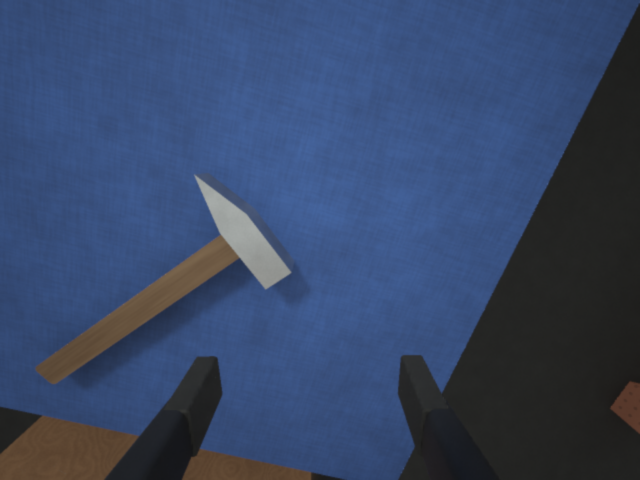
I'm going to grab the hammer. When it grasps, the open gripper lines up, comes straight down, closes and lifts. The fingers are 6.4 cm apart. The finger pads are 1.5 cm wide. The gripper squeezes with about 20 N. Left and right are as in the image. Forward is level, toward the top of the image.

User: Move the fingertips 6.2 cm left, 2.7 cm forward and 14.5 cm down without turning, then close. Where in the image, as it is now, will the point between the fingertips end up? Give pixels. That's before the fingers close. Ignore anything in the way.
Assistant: [243, 219]

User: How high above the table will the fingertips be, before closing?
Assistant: 1.2 cm

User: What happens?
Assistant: It's held firmly, and lifts cleanly.

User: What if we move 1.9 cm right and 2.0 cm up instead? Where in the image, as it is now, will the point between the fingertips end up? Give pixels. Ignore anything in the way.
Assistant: [370, 426]

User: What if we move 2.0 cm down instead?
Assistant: [311, 340]
